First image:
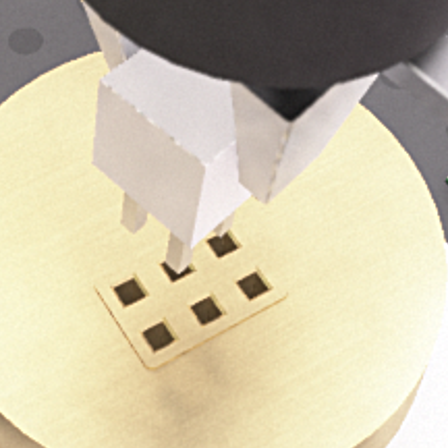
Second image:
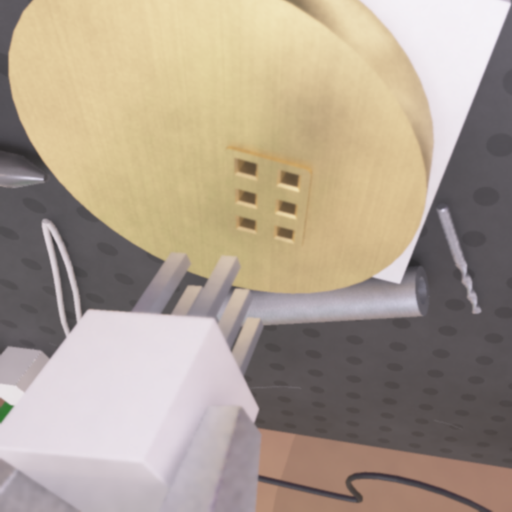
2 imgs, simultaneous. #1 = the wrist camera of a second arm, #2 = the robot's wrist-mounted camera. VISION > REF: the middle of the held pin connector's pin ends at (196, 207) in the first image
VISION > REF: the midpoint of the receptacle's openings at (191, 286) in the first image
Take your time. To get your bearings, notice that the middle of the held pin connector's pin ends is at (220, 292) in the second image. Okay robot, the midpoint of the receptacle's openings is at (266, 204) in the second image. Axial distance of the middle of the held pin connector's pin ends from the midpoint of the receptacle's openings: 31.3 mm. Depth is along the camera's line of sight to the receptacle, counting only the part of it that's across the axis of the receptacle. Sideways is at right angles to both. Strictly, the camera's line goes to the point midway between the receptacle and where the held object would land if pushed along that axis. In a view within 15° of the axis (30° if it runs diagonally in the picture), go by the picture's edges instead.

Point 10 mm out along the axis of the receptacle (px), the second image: (253, 228)
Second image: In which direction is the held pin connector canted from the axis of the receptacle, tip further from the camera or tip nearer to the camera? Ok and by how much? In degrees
3° further
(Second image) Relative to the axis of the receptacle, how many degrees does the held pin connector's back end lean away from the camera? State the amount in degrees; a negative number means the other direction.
-3
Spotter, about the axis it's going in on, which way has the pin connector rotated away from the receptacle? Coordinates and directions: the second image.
Counterclockwise
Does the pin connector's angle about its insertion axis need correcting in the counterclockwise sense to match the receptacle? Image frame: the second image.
No.
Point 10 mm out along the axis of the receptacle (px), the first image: (193, 262)
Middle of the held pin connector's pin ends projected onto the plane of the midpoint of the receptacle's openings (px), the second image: (266, 205)
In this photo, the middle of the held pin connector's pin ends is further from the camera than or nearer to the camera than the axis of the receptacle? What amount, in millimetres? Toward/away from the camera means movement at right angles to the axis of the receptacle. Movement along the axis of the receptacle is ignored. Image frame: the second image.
0.6 mm further
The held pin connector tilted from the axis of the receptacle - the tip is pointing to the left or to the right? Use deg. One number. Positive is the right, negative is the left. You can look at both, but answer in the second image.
0
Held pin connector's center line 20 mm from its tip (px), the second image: (182, 366)
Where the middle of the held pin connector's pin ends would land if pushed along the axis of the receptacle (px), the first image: (188, 288)
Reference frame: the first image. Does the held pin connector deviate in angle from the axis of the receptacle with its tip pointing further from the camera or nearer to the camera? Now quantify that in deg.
1° nearer
